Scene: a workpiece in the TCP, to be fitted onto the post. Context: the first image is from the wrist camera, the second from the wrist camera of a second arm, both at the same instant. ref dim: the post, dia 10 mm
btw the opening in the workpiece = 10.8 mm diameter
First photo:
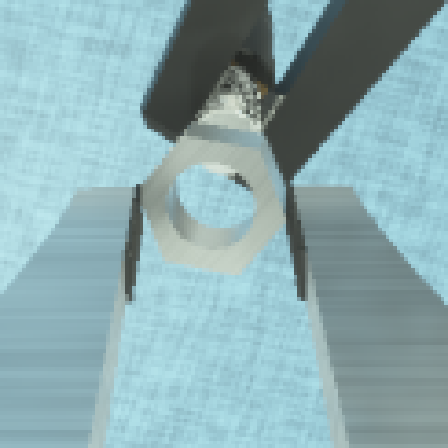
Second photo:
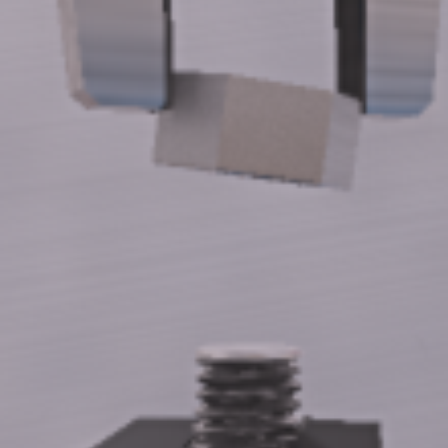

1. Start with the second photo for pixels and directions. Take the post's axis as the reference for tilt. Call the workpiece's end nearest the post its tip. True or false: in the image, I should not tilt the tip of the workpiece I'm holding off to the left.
True
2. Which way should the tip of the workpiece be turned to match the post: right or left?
Right
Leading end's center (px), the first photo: (219,187)
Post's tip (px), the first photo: (225,142)
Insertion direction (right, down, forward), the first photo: [0.08, -0.21, 0.97]
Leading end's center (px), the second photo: (254,177)
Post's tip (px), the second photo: (249,347)
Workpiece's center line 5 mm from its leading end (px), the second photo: (261,124)
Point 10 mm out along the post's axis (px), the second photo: (252,239)
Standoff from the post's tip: 16 mm
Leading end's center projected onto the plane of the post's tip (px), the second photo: (249,346)
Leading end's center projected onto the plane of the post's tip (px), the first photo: (222,152)
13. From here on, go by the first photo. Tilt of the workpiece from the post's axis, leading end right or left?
Right
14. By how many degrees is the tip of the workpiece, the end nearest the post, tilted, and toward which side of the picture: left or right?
5° to the right
